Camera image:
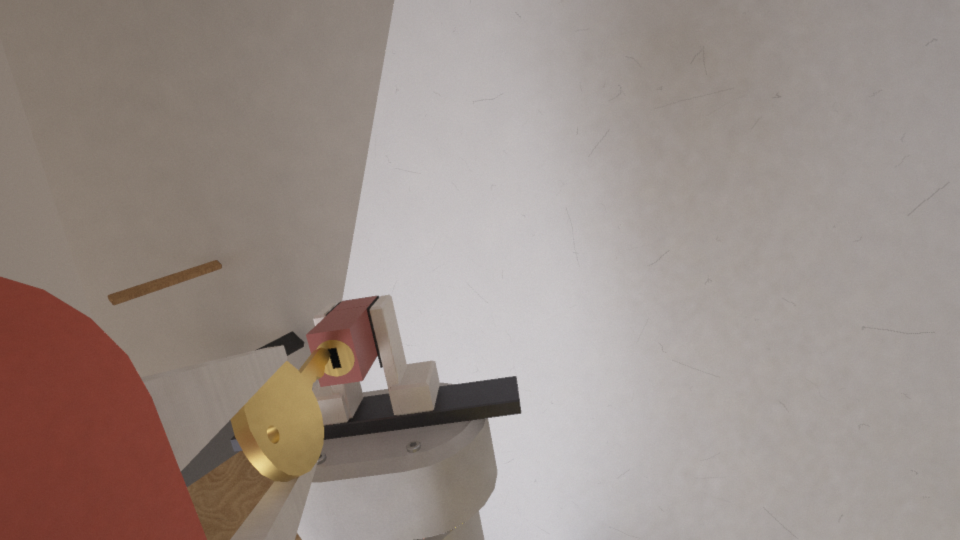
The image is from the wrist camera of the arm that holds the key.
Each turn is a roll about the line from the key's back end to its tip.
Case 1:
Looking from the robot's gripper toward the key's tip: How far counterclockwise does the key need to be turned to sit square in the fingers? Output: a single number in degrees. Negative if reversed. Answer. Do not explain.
-16
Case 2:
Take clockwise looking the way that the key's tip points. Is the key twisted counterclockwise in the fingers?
Yes
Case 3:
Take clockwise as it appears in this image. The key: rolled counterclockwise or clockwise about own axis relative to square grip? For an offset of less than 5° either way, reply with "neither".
Counterclockwise
